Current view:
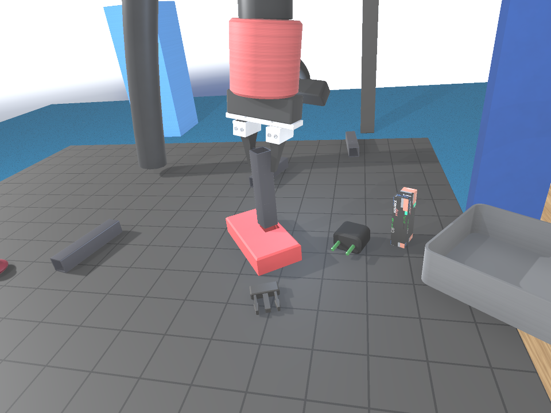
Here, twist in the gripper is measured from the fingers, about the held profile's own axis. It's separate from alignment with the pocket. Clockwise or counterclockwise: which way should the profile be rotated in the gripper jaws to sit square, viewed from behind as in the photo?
Counterclockwise

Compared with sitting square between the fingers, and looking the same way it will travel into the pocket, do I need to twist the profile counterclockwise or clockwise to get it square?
counterclockwise
